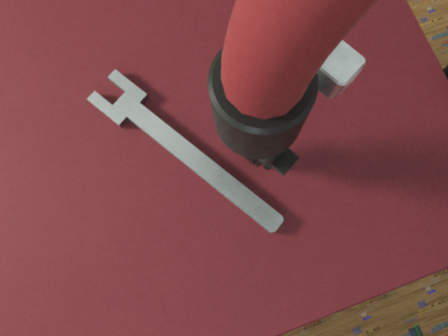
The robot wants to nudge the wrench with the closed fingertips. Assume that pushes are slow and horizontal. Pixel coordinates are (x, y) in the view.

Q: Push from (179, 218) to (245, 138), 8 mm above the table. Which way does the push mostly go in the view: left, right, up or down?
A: up

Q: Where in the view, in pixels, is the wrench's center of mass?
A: (179, 147)

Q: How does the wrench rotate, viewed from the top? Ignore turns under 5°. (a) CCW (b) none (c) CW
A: a
